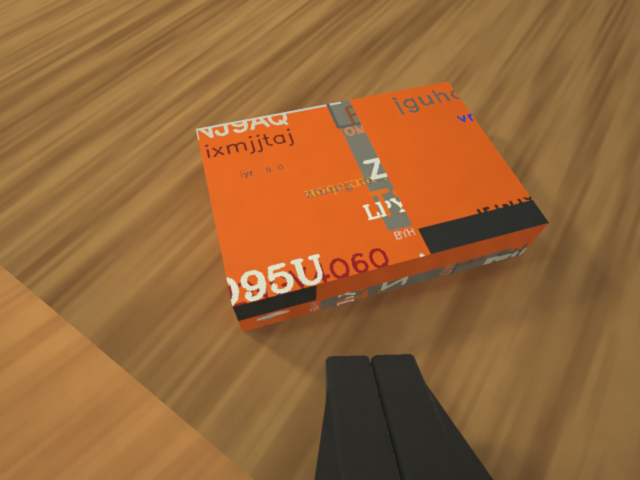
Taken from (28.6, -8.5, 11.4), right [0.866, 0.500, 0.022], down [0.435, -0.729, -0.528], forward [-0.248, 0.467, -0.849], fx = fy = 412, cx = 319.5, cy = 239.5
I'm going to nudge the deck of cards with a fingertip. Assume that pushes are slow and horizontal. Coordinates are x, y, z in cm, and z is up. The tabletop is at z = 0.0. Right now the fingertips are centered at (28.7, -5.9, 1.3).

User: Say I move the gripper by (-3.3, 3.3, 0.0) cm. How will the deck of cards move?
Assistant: It slides, and turns clockwise by about 20° (seen from above).

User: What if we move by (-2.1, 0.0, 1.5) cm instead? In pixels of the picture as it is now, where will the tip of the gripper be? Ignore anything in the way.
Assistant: (290, 322)
